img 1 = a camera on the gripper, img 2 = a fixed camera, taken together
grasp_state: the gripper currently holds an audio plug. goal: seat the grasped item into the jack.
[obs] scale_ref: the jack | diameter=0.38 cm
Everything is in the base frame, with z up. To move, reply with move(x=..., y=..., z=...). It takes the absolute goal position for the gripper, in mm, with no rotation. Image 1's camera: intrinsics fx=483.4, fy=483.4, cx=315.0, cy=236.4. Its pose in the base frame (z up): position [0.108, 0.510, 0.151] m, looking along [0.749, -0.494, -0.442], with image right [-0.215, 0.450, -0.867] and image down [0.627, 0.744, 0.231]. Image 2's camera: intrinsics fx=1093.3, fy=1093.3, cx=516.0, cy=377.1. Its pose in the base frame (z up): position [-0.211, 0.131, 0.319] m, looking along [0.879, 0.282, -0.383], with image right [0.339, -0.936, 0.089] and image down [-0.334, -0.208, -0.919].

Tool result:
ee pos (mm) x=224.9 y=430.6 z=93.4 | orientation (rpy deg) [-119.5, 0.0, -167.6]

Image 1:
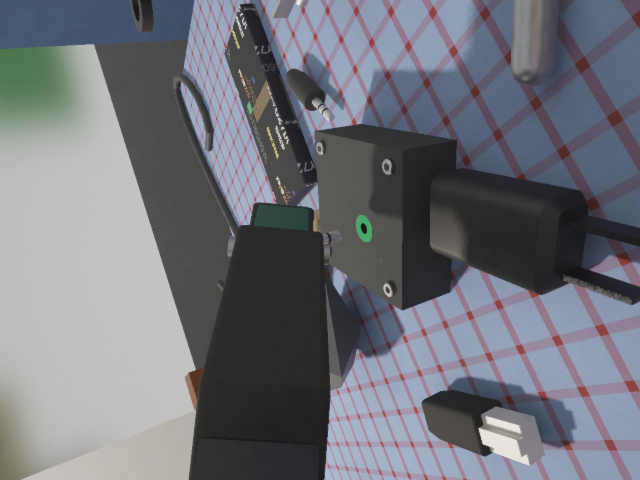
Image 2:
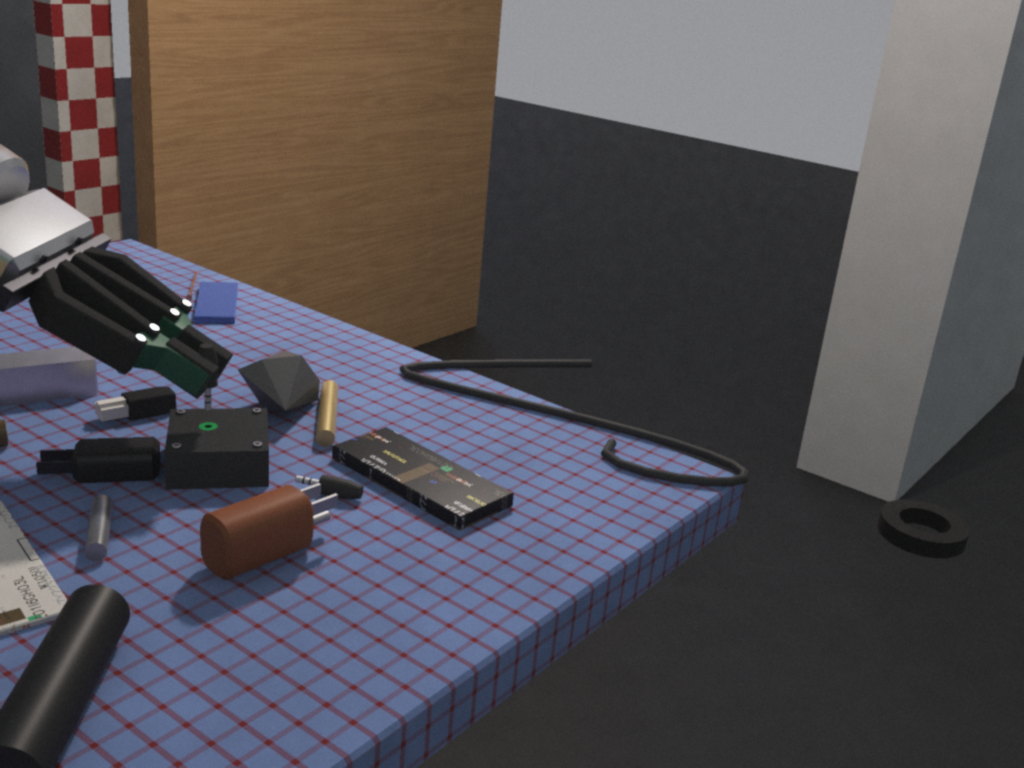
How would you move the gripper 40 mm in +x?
move(x=264.9, y=430.6, z=93.4)

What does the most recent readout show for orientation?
[-119.5, 0.0, -167.6]
